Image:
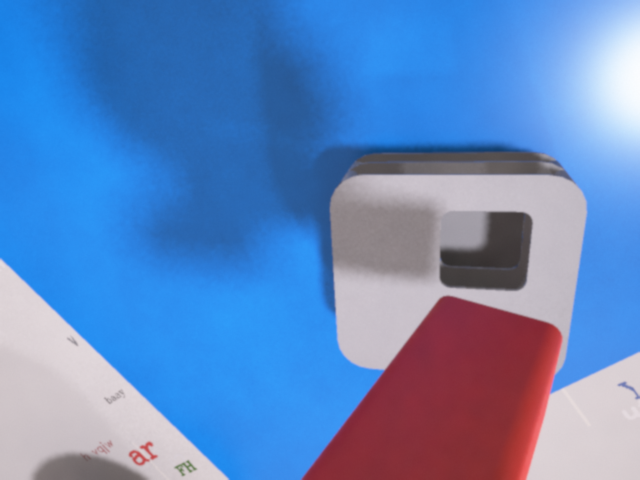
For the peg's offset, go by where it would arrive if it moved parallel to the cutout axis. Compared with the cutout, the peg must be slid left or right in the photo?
Right

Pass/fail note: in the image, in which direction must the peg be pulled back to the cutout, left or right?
Right

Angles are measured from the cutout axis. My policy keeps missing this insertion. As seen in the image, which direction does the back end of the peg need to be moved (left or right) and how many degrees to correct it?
Right, 18 degrees

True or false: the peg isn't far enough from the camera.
False

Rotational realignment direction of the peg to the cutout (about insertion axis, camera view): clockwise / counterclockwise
counterclockwise
